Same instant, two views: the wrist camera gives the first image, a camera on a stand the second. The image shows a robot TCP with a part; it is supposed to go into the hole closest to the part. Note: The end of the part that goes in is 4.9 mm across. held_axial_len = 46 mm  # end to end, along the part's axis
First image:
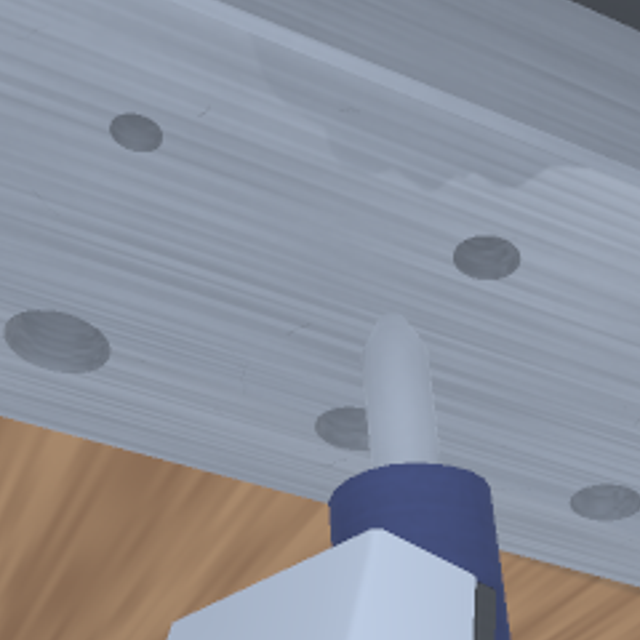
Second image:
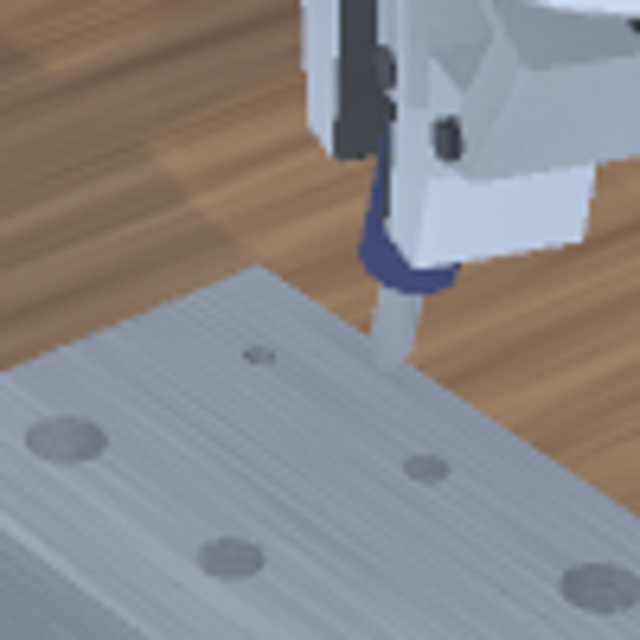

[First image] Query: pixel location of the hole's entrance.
(486, 258)
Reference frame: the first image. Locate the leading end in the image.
(390, 320)
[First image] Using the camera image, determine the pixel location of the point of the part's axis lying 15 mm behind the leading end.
(410, 500)
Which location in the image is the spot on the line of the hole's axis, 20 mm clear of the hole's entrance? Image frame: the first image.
(478, 470)
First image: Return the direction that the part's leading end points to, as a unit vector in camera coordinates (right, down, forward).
[-0.12, -0.89, 0.43]
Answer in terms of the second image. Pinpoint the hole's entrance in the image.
(425, 468)
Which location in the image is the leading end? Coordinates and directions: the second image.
(386, 364)
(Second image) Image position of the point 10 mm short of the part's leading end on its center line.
(401, 295)
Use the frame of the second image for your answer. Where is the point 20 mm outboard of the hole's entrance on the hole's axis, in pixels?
(436, 317)
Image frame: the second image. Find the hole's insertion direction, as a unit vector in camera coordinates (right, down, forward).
[-0.07, 0.78, 0.62]
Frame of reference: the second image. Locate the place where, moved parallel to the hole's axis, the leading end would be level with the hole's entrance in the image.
(381, 435)
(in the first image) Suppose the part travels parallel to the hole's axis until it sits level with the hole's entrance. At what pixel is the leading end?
(398, 223)
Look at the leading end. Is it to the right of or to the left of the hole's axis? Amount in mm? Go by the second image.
Left, 5.2 mm
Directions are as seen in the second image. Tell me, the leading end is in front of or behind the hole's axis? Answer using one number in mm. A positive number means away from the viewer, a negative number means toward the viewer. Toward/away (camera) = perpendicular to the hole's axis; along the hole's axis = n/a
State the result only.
5.9
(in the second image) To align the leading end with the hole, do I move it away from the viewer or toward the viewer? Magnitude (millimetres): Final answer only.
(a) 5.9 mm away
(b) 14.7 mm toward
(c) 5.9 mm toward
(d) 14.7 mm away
c
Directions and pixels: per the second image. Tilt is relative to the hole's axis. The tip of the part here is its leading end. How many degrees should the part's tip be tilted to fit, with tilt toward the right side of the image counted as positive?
6.6°
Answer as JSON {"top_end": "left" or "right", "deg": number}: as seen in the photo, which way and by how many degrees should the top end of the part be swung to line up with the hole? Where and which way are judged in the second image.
{"top_end": "left", "deg": 6.6}
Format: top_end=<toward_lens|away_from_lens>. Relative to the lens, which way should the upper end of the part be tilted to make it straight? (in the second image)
top_end=away_from_lens
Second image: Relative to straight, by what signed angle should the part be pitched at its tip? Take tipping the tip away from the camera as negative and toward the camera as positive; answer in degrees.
+6.8°
